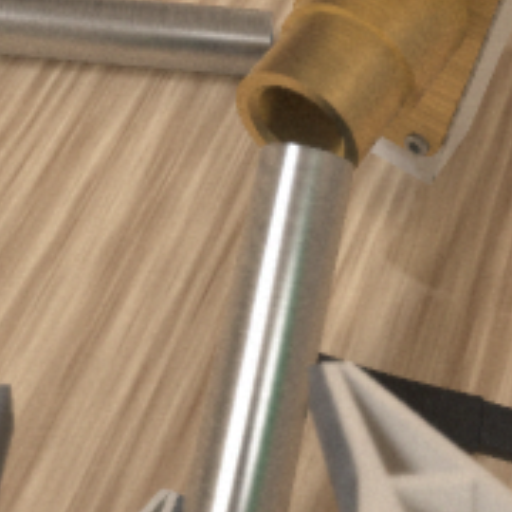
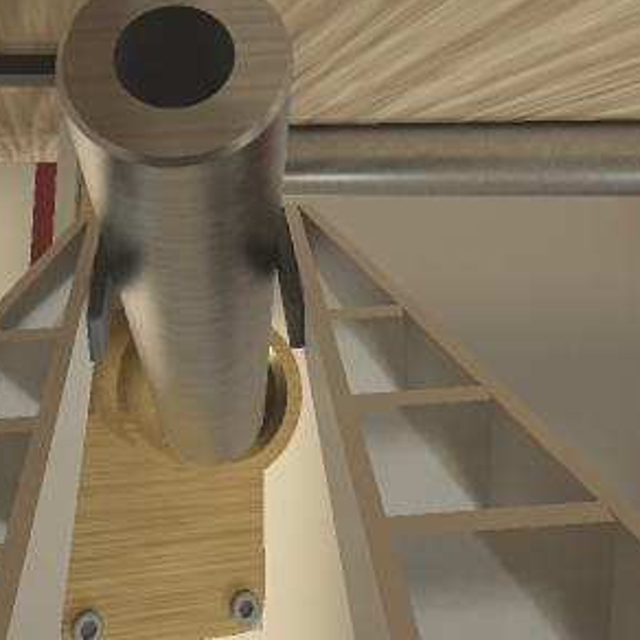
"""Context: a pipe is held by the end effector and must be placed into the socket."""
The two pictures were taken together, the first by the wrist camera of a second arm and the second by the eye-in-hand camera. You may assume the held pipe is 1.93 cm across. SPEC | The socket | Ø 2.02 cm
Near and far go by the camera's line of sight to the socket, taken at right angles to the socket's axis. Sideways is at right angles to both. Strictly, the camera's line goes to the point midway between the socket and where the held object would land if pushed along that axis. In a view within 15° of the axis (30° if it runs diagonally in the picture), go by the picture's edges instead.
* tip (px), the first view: (307, 159)
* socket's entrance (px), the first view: (295, 129)
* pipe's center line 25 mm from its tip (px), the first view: (281, 281)
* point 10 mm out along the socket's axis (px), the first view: (268, 160)
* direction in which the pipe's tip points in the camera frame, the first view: [0.23, -0.94, 0.26]
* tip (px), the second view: (211, 407)
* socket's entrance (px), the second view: (231, 395)
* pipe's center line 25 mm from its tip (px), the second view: (207, 370)
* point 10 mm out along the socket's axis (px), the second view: (252, 402)
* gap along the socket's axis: 5.7 mm
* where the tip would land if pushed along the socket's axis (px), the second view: (200, 403)
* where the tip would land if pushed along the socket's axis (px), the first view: (321, 141)
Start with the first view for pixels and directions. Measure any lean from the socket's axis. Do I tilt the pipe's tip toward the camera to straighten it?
No.
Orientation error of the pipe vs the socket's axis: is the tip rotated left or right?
left
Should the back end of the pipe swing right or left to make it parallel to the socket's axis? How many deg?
26° left
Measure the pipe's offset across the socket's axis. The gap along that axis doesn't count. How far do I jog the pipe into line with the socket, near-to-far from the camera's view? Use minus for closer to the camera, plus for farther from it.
+2.8 mm
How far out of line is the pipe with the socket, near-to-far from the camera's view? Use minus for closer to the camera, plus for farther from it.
-2.8 mm
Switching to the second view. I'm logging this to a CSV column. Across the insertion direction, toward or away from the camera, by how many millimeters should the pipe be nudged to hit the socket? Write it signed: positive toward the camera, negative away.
-5.5
